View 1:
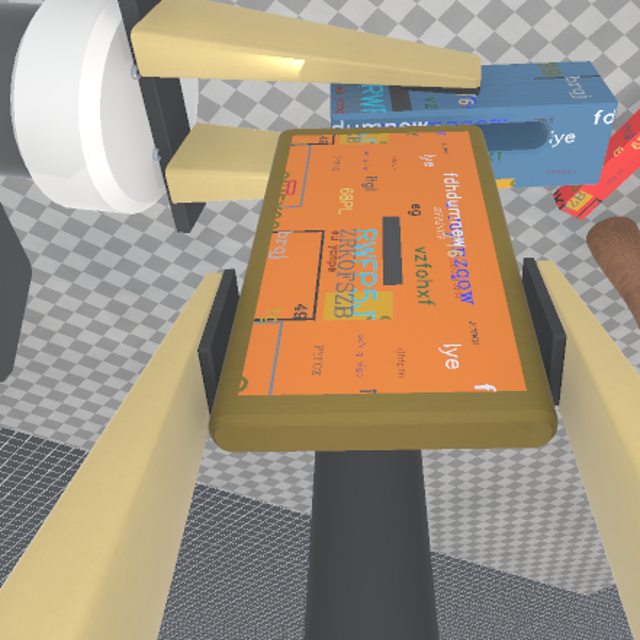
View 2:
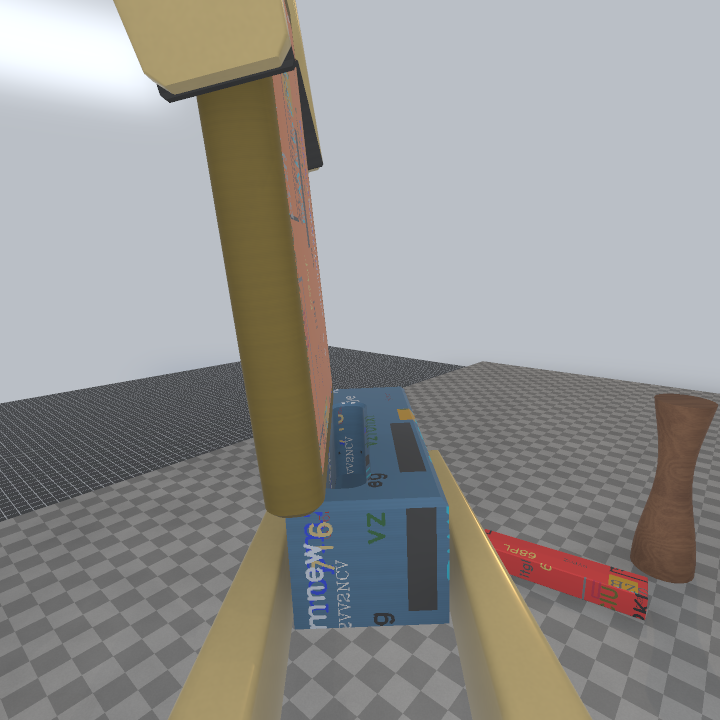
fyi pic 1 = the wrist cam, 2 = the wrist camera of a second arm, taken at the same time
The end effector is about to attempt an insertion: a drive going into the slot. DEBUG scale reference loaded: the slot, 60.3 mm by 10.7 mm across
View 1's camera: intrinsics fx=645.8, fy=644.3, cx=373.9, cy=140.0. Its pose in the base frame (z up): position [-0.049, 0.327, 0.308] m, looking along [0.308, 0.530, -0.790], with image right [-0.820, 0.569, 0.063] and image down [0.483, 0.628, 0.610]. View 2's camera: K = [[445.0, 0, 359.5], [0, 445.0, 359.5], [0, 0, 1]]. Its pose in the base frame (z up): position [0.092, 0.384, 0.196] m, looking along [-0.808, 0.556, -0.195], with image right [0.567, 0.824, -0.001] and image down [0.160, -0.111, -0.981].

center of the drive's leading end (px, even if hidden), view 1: (380, 139)
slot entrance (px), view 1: (453, 141)
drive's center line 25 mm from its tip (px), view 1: (380, 190)
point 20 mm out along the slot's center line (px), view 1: (464, 181)
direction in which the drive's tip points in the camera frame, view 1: [0.00, -0.54, 0.84]
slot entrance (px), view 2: (345, 434)
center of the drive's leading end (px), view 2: (308, 441)
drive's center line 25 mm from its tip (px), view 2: (294, 332)
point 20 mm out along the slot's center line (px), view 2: (341, 364)
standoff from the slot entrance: 8 mm
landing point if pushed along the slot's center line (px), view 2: (310, 472)
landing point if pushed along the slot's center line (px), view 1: (379, 124)
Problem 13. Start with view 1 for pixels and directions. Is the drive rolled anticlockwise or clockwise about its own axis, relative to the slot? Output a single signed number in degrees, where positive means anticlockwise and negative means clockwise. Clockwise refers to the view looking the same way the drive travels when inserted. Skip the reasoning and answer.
+1
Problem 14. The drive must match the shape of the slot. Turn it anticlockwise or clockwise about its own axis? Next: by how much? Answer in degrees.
1 degree clockwise
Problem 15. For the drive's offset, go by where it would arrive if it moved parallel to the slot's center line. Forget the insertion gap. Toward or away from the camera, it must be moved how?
Away from the camera
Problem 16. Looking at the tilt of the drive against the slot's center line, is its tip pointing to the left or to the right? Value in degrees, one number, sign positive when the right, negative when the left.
+3
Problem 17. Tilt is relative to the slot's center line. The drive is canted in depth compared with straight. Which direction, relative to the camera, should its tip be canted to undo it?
Toward the camera
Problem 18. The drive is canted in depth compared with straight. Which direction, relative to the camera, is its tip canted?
Away from the camera
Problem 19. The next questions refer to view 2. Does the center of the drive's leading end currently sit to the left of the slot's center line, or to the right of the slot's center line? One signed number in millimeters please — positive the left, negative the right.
+9
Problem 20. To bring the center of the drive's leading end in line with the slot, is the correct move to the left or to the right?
right
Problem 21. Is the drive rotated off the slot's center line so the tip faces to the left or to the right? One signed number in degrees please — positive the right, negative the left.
+3
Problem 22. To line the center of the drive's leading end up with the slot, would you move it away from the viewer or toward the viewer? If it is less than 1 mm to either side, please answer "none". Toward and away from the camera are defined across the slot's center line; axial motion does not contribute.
away
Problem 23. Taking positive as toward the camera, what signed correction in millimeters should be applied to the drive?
-22 mm
